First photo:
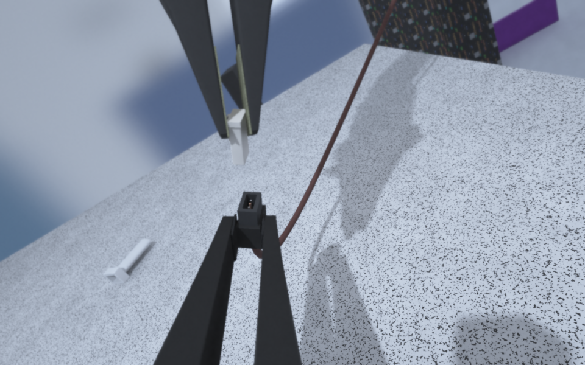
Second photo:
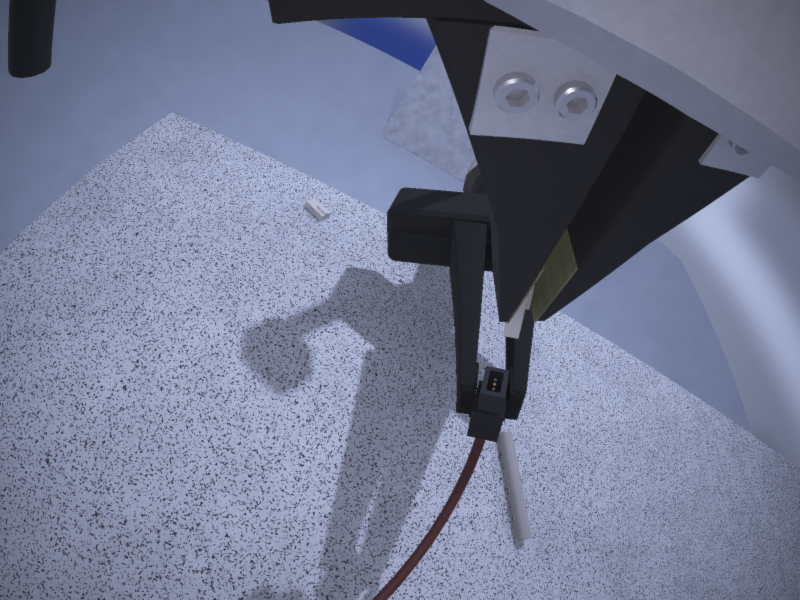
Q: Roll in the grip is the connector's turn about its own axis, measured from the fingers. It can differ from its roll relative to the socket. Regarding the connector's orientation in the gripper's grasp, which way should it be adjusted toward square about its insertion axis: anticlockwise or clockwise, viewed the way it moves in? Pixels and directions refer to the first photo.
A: Anticlockwise
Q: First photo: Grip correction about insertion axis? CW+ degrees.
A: -19°
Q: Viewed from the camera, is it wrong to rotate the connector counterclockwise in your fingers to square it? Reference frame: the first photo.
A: No
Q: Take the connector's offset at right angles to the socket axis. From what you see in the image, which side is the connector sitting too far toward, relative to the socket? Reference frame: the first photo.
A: The left
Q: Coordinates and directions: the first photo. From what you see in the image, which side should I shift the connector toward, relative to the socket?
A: The right
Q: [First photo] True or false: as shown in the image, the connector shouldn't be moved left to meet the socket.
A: True
